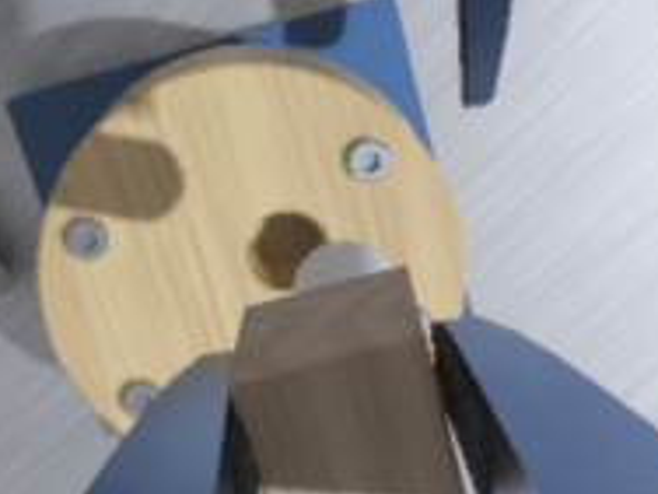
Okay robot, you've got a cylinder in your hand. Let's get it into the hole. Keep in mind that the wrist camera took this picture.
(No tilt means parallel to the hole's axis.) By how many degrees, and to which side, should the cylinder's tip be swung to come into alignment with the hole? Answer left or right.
3 degrees, left

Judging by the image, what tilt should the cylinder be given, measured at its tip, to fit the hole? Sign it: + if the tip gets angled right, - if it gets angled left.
-3°

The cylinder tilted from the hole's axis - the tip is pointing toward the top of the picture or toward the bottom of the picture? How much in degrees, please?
Down, 2°

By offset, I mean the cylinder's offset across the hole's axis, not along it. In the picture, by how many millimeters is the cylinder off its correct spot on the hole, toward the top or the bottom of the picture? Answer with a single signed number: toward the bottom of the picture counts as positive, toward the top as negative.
-7.0 mm

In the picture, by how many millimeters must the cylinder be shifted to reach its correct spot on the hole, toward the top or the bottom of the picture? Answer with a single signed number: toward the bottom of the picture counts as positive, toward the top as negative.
+7.0 mm

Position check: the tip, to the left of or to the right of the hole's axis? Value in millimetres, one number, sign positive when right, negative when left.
6.6
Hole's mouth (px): (286, 253)
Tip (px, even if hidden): (344, 288)
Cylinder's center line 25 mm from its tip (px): (346, 349)
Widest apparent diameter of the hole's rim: 83 px
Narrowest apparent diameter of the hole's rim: 80 px
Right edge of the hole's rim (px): (328, 252)
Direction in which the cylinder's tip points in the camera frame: [0.01, -0.29, 0.96]
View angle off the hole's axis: 15°

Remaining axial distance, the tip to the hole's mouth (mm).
Can't tell exactly from nearly end-on: roughly 34 to 55 mm. A side view would help.
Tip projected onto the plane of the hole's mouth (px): (328, 209)
